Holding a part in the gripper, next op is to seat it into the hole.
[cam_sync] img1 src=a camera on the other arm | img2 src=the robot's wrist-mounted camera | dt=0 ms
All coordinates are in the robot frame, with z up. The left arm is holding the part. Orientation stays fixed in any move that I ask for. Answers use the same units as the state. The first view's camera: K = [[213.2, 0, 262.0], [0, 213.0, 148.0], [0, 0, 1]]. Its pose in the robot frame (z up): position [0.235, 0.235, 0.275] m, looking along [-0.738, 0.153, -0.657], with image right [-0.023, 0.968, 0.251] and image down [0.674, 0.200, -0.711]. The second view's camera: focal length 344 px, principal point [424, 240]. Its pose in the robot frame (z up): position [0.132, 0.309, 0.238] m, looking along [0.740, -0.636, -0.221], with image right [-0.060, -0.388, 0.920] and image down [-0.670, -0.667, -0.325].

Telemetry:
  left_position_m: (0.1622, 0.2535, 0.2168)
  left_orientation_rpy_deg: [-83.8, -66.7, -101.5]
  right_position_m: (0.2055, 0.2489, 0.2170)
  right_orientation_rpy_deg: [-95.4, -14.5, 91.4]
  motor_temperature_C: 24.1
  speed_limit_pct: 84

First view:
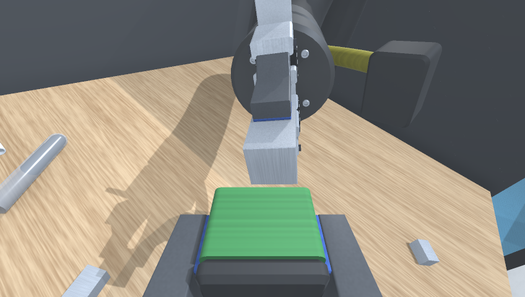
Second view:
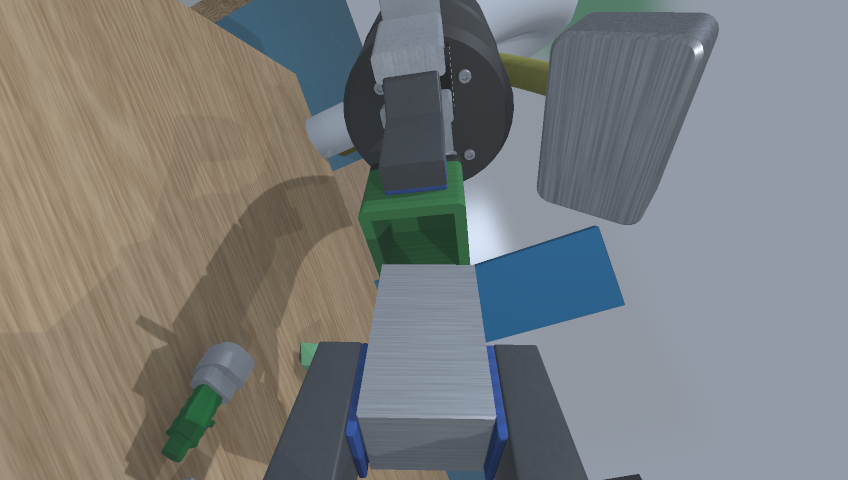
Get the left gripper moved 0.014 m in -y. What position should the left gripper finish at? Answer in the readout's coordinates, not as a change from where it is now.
(0.1622, 0.2395, 0.2168)

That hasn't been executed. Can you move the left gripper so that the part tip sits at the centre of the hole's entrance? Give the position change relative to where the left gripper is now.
(0.0194, -0.0024, -0.0025)
